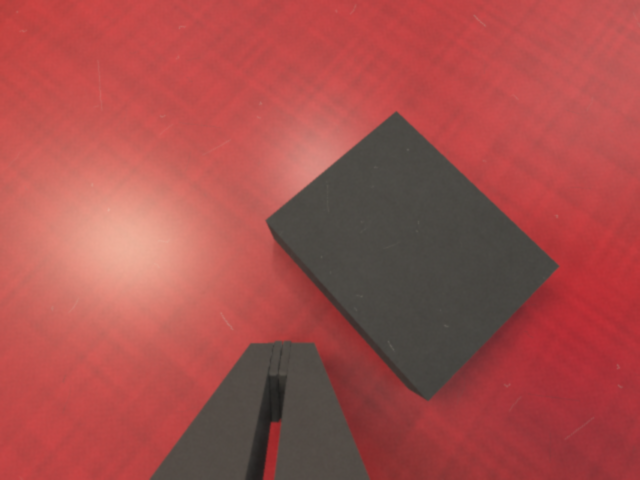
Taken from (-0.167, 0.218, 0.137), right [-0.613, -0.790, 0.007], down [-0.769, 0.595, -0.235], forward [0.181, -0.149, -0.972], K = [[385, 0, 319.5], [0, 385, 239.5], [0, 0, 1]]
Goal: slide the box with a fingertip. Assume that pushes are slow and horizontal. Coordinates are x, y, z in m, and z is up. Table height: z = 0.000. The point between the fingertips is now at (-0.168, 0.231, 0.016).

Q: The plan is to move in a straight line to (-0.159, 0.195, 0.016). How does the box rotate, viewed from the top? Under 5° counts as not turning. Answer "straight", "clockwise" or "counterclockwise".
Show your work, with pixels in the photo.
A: The push goes from (283, 362) to (358, 265).
In the photo, it goes mostly up.
The center of mass is at (402, 251).
The push's line passes left of the center of mass.
Pushing up, left of the center of mass, turns it clockwise.
Answer: clockwise

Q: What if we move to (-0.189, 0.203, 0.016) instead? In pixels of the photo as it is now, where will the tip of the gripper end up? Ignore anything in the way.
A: (401, 359)

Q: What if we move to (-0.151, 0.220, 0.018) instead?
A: (278, 292)
